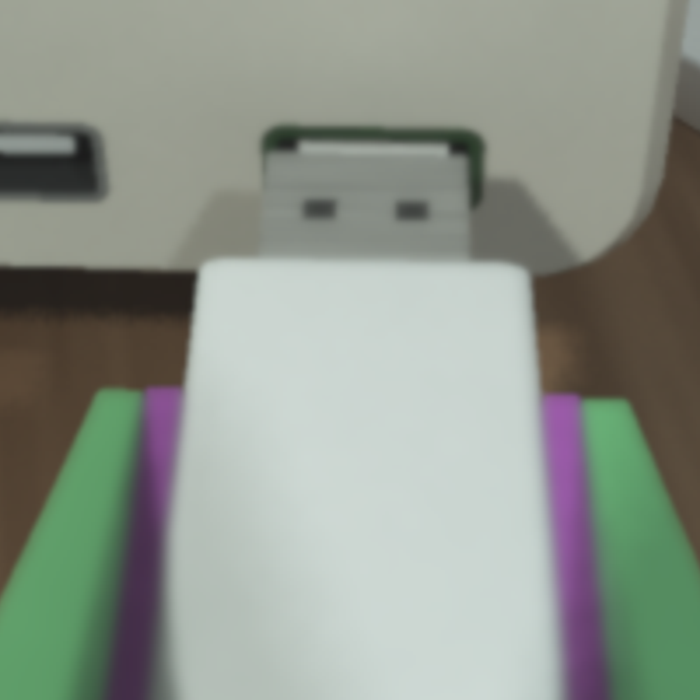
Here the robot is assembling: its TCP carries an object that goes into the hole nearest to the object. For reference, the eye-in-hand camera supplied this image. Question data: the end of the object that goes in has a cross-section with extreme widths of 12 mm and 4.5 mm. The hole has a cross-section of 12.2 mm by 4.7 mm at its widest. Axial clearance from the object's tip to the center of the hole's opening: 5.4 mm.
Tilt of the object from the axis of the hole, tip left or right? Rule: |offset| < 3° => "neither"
neither

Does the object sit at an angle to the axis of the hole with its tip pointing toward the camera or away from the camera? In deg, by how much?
away, 1°
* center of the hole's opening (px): (373, 169)

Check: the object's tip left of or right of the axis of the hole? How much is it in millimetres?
0 mm
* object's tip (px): (366, 181)
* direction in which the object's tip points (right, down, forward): [0.02, -0.69, 0.72]

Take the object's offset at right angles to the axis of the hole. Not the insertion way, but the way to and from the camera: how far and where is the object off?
3 mm too close to the camera

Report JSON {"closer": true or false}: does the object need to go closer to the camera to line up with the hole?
{"closer": false}
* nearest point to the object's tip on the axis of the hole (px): (370, 222)
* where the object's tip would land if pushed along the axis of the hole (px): (368, 128)
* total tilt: 1°
